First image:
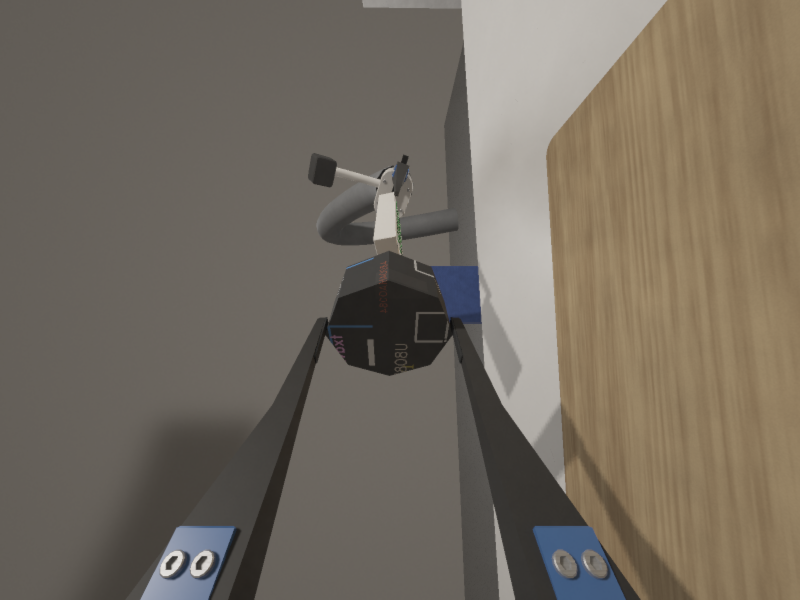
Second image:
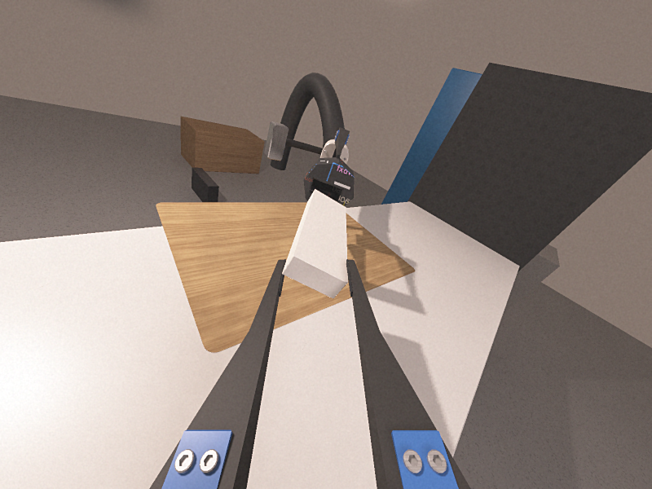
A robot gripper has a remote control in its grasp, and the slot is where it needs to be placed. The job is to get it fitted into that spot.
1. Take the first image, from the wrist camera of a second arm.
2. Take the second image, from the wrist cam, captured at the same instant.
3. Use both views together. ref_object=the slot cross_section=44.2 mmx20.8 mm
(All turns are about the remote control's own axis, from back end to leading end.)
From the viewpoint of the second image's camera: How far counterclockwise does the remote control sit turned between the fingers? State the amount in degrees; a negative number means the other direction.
-30

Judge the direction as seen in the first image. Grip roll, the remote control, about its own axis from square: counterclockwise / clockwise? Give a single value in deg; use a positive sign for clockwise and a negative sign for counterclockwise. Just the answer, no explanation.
-30
